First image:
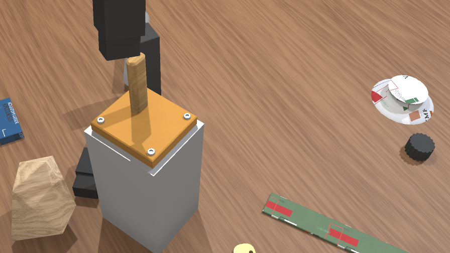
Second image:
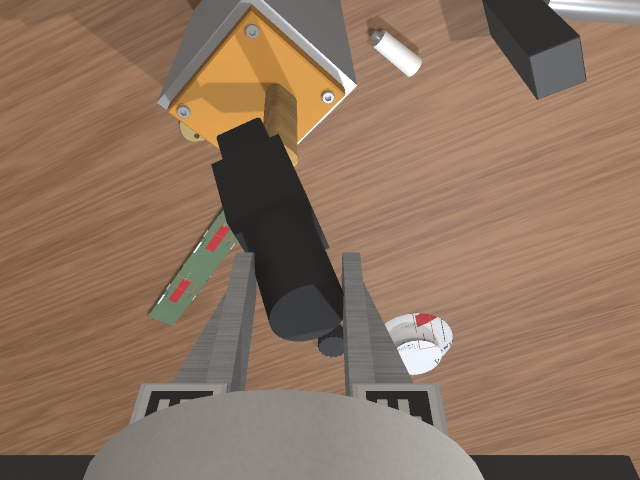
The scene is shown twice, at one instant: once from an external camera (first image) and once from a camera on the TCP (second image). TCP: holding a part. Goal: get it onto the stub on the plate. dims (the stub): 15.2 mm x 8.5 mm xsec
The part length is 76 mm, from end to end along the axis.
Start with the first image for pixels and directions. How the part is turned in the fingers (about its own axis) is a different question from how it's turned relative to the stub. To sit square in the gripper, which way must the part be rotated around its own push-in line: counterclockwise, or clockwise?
It must be rotated clockwise, by 18 degrees.
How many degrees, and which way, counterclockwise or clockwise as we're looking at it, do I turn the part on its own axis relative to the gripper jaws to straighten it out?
18 degrees clockwise
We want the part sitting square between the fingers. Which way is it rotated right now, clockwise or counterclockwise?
Right now it's rotated counterclockwise, by 18°.
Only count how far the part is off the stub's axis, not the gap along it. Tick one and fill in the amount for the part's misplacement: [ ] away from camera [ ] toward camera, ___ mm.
Toward camera, 9.0 mm
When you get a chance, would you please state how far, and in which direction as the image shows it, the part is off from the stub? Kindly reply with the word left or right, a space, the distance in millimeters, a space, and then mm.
left 10.0 mm
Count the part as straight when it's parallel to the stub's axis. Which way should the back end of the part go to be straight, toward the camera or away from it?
Toward the camera, by 14°.
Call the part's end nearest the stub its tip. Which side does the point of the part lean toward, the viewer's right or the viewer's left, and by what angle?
The viewer's left, 4°
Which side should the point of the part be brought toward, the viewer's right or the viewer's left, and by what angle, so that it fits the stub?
The viewer's right, 4°
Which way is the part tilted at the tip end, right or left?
Left
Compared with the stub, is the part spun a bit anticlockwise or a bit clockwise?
clockwise
